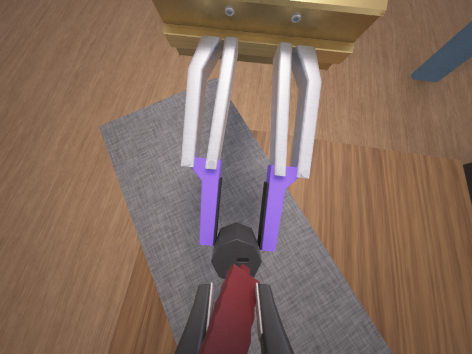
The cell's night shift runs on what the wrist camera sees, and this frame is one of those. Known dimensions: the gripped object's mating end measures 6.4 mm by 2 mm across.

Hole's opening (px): (242, 260)
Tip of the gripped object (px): (245, 267)
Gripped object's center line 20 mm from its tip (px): (236, 301)
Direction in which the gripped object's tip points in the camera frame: [0.27, -0.34, 0.90]
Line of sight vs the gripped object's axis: 49°
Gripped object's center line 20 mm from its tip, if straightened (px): (248, 298)
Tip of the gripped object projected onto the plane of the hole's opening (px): (245, 262)
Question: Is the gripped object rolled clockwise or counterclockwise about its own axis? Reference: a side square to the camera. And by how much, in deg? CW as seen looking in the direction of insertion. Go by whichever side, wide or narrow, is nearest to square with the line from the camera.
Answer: 21° clockwise
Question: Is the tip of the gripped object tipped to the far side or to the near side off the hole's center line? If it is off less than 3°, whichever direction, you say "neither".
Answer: Near side
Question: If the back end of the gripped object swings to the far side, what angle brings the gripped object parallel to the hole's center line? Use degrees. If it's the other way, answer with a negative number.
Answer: -7
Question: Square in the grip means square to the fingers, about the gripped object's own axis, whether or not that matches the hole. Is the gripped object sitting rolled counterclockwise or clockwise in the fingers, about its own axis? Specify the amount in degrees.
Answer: 31° clockwise
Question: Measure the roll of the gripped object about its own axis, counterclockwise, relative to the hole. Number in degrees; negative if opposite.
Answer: -32
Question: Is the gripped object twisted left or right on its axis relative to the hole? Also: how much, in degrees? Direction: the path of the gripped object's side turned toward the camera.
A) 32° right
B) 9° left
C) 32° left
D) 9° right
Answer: A
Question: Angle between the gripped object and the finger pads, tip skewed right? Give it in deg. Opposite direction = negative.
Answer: 16
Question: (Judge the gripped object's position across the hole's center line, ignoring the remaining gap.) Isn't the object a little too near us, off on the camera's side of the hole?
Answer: No
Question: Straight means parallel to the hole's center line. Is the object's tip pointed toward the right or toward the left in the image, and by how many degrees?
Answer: Toward the right, 16°
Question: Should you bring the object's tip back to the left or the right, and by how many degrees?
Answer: The left, 16°
